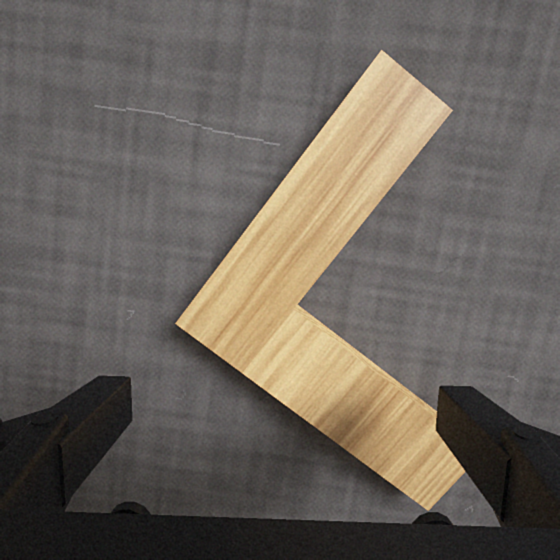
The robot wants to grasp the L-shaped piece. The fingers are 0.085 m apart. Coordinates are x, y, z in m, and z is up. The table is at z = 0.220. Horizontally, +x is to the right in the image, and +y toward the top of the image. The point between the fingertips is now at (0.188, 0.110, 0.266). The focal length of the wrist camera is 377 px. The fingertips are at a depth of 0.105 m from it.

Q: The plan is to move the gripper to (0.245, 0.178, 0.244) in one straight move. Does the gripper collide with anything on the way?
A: No.

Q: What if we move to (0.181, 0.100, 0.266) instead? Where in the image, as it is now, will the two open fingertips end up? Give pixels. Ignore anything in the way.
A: (112, 432) and (412, 441)

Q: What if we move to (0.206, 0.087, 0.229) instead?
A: (223, 410) and (445, 417)

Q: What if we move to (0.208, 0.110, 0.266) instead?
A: (204, 400) and (511, 409)

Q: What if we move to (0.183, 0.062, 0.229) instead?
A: (166, 470) and (382, 477)

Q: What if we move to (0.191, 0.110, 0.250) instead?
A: (163, 376) and (427, 384)

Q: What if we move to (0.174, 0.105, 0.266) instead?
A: (86, 416) and (388, 425)
